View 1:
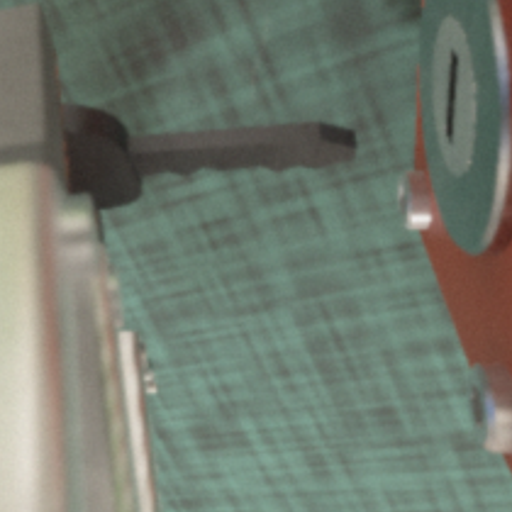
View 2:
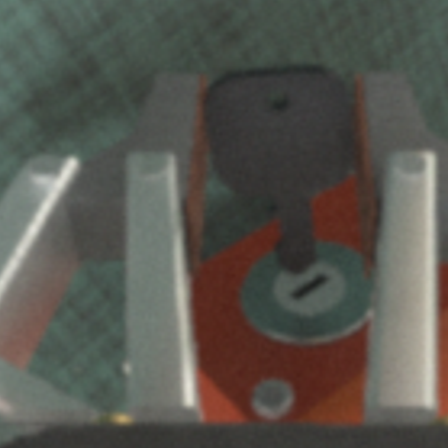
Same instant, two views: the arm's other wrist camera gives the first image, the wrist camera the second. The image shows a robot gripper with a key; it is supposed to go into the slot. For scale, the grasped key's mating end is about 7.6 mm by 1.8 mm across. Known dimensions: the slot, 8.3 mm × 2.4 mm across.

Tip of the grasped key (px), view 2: (297, 271)
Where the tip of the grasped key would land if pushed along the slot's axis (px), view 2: (300, 299)
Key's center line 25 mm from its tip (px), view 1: (79, 162)
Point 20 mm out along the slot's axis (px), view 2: (300, 206)
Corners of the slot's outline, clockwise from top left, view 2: (288, 294), (322, 273), (330, 279), (296, 301)
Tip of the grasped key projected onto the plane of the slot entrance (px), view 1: (453, 138)
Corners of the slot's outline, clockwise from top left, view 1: (451, 46), (459, 57), (452, 146), (445, 133)
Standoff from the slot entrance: 7.3 mm

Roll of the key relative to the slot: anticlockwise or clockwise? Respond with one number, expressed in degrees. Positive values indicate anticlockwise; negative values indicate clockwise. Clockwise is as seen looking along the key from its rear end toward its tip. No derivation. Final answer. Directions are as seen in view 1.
-39
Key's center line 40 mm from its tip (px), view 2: (275, 88)
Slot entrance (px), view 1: (452, 97)

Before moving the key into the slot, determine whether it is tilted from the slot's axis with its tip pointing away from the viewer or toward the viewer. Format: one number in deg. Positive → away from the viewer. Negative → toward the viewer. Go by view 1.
0

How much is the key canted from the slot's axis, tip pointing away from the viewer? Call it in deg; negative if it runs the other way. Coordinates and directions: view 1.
0

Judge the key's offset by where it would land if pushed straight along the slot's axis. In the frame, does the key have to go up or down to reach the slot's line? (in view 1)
It has to go up in the frame.
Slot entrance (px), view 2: (309, 287)
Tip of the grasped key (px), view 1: (355, 144)

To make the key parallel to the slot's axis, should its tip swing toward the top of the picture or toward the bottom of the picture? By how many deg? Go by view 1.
0 degrees
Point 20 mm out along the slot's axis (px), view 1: (201, 118)

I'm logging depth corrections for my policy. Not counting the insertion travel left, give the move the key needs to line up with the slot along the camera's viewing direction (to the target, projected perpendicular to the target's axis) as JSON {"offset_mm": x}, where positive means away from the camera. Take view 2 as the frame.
{"offset_mm": 3.0}
